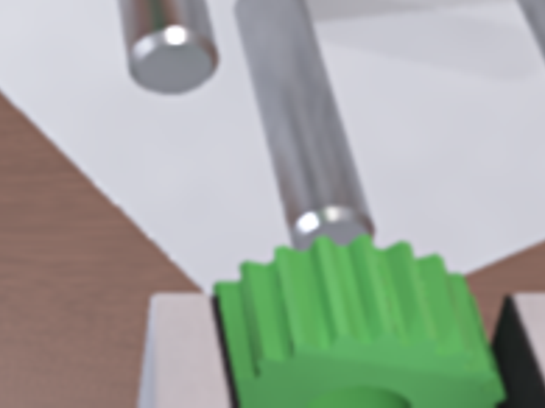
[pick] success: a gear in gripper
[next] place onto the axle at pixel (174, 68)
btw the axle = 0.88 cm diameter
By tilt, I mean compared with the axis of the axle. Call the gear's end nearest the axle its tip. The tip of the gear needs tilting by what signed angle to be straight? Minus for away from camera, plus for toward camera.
-2°
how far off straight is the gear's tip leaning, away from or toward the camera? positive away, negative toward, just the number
-2°
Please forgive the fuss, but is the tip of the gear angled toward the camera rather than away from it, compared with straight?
Yes
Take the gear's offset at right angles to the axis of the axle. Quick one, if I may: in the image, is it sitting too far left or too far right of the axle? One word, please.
right
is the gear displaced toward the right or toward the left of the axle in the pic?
toward the right
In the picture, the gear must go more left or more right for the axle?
More left
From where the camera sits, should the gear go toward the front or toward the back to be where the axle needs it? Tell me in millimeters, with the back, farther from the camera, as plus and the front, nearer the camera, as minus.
-8.3 mm
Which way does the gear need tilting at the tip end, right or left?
Left
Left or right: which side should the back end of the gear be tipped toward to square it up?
Right
